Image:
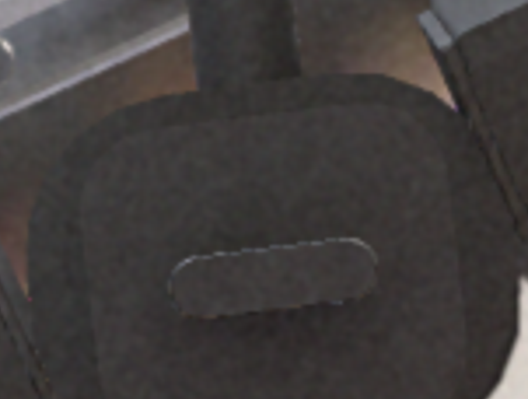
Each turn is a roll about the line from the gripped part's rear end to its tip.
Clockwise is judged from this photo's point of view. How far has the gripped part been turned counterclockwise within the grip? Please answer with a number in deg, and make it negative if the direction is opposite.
-17
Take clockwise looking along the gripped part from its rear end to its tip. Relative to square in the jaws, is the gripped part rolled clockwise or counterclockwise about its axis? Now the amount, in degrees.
counterclockwise, 17°
